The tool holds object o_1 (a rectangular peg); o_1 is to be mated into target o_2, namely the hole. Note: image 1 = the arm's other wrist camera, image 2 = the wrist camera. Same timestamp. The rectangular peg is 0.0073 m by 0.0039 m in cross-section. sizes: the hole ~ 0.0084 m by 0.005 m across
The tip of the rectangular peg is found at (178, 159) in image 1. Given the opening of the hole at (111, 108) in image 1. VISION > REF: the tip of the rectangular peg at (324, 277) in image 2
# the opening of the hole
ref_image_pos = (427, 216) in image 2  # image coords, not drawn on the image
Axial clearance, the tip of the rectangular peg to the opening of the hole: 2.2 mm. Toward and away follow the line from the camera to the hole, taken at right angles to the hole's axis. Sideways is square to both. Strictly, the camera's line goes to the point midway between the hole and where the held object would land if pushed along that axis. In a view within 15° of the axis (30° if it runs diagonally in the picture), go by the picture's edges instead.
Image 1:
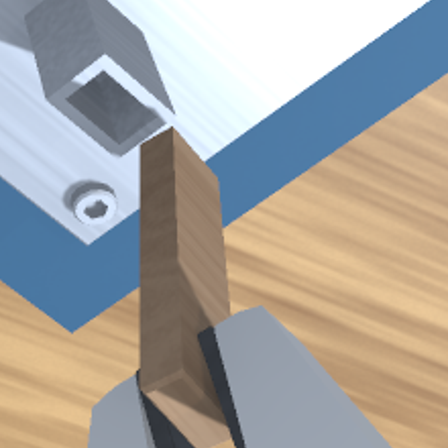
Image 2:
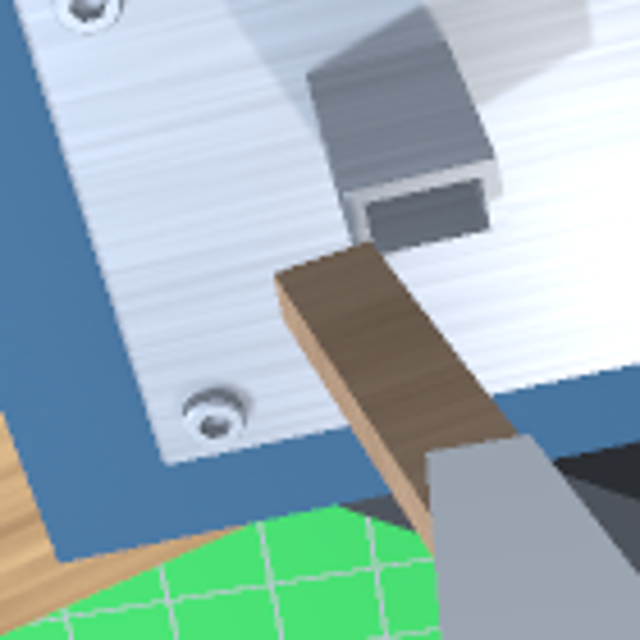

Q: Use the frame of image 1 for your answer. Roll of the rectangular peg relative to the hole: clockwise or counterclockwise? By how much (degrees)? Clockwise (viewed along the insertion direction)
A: clockwise, 3°
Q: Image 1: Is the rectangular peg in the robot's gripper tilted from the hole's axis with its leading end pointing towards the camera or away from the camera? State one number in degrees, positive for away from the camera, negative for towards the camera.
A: 9
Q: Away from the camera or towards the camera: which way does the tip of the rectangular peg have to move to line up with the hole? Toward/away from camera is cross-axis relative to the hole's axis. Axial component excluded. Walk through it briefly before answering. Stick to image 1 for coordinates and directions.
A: Image 1: leading end at (178, 159), hole at (111, 108)
Image 2: leading end at (324, 277), hole at (427, 216)
Let g be the gap along the axis, d the offset away from image 1's camera, and s the offset to the right in image 1
s ≈ 4.5 mm
In image 1 it looks 6.5 mm out along the axis: 0.65 g + 0.76 d - 0.02 s = 6.5
In image 2 it looks 1.8 mm out along the axis: 0.68 g - 0.37 d + 0.64 s = 1.8
Solving: g = 2.1 mm, d = 6.8 mm
Answer: towards
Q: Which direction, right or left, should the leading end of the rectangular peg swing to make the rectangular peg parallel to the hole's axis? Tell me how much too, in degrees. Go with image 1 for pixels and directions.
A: left, 11°
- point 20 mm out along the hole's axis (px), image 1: (161, 259)
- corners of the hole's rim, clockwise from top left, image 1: (65, 99), (103, 69), (157, 116), (119, 145)
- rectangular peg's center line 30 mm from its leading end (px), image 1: (189, 390)
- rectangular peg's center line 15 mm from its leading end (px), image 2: (415, 407)
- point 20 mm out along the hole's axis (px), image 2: (506, 435)
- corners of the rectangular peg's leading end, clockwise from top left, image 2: (270, 270), (367, 237), (376, 283), (280, 316)
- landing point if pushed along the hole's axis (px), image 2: (318, 256)
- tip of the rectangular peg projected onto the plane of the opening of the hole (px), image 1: (173, 144)
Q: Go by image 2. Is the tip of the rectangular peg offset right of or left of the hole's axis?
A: left
